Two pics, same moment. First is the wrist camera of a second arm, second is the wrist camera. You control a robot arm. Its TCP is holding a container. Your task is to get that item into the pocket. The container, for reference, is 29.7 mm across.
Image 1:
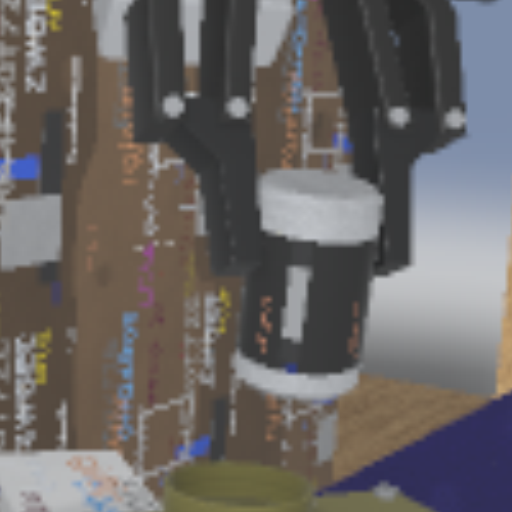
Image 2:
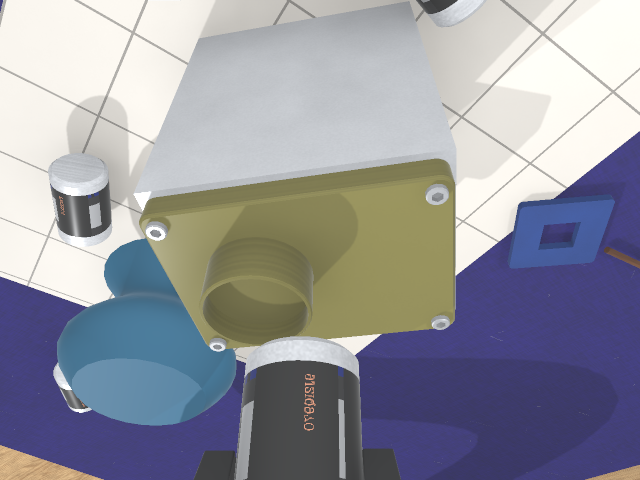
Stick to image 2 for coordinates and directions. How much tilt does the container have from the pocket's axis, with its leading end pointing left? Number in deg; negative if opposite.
0.9
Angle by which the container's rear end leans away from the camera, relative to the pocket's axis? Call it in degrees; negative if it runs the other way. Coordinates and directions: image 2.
8.8
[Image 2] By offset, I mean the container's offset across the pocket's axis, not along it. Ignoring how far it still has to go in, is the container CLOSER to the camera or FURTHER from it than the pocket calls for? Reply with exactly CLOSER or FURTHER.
CLOSER
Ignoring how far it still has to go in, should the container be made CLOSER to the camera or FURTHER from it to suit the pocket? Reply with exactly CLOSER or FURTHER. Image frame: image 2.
FURTHER
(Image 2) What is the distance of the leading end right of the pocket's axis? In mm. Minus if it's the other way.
14.4
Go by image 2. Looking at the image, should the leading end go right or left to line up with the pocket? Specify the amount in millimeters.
left, 14.4 mm
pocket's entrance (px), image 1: (239, 483)
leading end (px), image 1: (295, 379)
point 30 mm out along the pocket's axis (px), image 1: (247, 357)
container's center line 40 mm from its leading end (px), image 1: (315, 217)
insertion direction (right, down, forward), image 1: [-0.05, 0.96, 0.26]
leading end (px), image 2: (302, 358)
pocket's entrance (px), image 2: (255, 314)
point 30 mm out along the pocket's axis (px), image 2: (245, 402)
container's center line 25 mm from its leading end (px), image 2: (299, 456)
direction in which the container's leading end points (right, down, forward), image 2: [0.01, -0.80, 0.60]
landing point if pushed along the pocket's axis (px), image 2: (305, 294)
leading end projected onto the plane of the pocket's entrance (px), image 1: (288, 469)
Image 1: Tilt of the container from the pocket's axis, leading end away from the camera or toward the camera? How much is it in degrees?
away, 8.3 deg
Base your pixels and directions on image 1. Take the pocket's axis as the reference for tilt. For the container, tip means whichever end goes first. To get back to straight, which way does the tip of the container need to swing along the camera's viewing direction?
Toward the camera
